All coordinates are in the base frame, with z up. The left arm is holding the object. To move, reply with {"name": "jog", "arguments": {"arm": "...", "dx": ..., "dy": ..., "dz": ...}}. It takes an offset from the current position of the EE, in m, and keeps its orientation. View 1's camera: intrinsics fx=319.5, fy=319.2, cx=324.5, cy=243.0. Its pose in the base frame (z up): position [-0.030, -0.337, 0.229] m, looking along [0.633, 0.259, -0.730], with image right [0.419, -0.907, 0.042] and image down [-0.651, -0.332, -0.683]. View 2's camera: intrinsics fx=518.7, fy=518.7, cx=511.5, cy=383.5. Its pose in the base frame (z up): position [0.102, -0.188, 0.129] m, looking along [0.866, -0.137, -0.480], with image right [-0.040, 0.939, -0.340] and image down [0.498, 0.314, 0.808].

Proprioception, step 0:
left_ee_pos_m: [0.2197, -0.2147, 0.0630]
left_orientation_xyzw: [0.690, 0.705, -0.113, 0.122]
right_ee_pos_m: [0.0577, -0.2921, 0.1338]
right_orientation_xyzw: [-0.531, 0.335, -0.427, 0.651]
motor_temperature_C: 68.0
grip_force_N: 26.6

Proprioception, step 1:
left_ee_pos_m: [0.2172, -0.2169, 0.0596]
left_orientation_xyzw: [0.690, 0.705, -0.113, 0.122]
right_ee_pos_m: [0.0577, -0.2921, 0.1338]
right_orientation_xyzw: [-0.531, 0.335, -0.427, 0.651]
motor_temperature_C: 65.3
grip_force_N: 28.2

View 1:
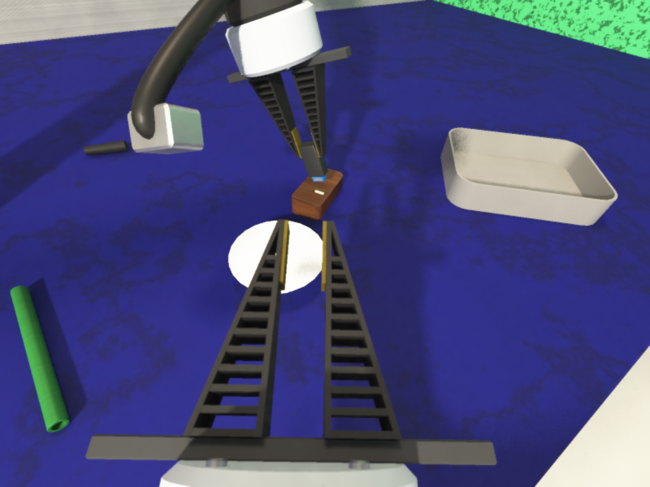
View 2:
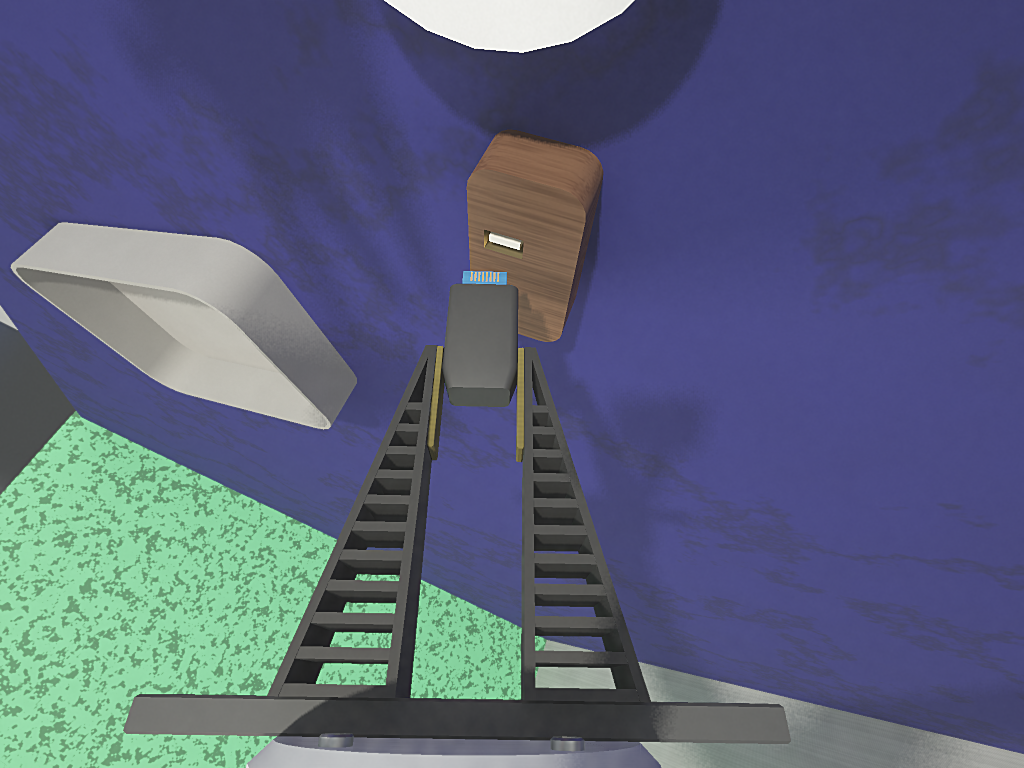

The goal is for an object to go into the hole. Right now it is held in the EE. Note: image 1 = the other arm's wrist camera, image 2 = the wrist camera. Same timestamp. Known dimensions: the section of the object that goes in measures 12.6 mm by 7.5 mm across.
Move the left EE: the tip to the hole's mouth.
{"name": "jog", "arguments": {"arm": "left", "dx": 0.0000, "dy": -0.0001, "dz": -0.0152}}
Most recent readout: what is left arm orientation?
[0.690, 0.705, -0.113, 0.122]
